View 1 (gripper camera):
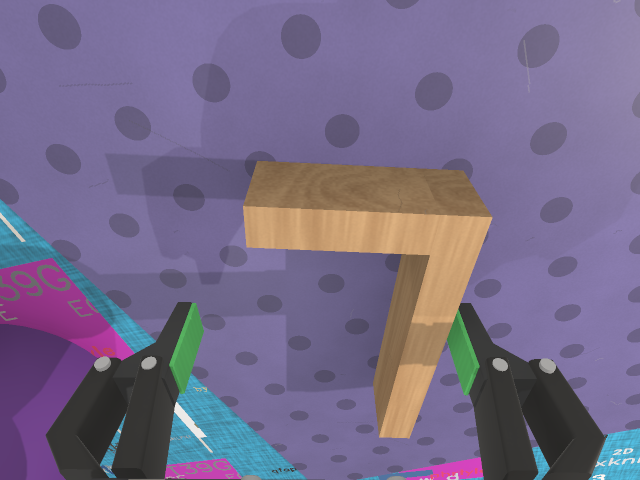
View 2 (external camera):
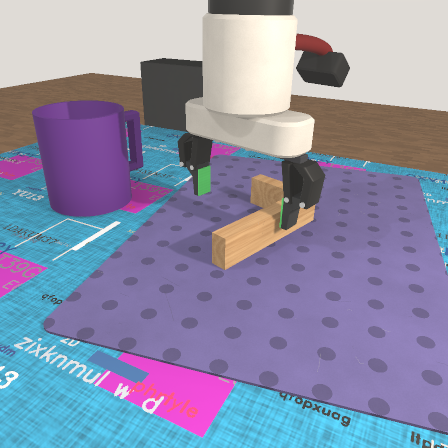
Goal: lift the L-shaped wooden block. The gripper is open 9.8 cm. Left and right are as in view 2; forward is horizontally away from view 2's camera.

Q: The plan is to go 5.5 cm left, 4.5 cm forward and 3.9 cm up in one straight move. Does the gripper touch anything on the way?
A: Yes
